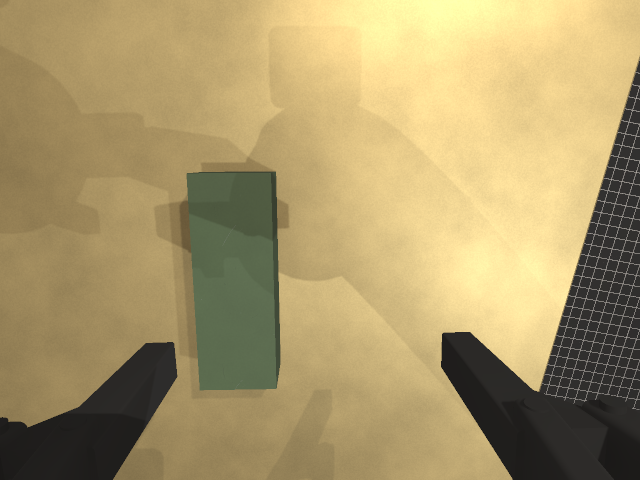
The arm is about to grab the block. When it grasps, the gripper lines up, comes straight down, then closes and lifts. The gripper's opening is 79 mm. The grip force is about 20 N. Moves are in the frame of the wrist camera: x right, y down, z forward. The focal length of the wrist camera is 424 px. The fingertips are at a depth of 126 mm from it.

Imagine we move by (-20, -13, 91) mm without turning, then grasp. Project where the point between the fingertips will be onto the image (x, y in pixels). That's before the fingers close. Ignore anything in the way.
(275, 281)

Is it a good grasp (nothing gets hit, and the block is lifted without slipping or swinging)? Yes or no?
Yes
